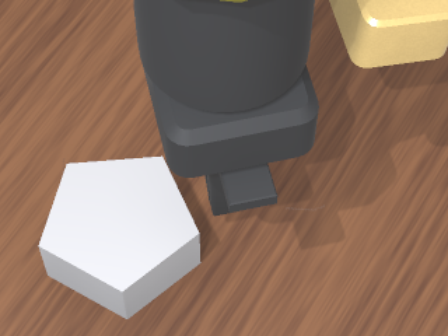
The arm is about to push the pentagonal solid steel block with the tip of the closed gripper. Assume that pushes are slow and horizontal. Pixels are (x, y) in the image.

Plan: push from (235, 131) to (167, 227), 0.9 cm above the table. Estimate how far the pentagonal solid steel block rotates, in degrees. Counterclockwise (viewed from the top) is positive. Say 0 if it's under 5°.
-13
